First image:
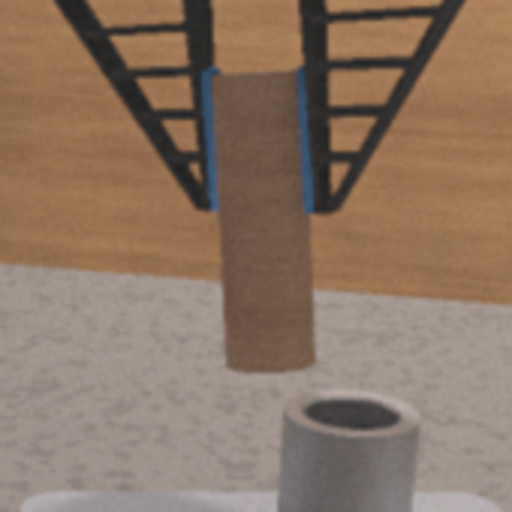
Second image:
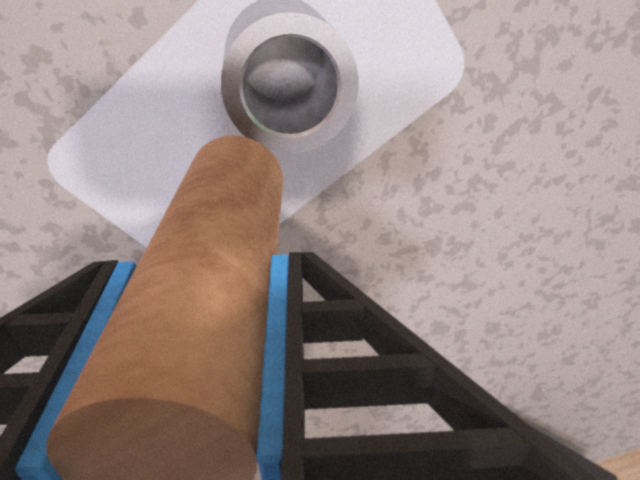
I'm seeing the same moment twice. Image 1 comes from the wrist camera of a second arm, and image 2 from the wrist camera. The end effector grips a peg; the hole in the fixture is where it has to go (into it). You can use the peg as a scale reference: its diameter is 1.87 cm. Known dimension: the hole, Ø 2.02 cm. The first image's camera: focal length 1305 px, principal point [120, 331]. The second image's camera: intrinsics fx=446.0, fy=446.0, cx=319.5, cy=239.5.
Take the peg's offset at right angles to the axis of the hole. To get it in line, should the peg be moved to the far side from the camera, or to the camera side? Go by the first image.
To the far side from the camera, 7 mm.
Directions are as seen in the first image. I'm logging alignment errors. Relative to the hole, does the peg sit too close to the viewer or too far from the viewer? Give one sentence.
It sits too close to the viewer.
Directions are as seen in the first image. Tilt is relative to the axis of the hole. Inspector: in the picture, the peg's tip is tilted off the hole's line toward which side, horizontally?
Right
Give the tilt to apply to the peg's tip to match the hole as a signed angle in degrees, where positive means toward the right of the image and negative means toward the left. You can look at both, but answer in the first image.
-6°
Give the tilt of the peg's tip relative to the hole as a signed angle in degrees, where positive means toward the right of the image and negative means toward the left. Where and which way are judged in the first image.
+6°
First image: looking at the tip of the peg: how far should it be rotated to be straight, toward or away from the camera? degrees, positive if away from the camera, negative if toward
+4°
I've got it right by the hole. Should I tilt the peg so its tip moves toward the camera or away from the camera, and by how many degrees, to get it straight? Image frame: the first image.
Tip away from the camera, 4°
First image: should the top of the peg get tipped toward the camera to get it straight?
yes
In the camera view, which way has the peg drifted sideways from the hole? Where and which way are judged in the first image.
To the left
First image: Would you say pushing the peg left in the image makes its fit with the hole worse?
Yes
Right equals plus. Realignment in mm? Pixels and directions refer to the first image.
18 mm
